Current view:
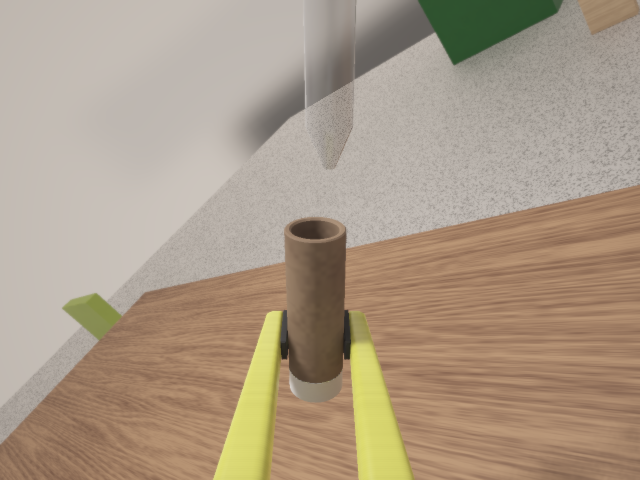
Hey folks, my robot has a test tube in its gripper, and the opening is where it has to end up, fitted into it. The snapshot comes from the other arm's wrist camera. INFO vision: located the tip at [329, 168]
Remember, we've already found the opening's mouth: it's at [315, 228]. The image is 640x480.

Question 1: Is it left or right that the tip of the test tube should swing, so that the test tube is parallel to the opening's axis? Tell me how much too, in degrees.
0°
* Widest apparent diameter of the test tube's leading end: 11 px
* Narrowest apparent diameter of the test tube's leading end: 3 px
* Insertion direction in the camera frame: [0.00, 0.90, 0.43]
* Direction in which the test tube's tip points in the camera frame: [0.01, 0.91, 0.42]
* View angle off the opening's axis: 66°
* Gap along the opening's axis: 18.1 mm
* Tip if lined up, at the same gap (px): [315, 166]
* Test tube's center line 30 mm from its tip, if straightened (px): [330, 46]
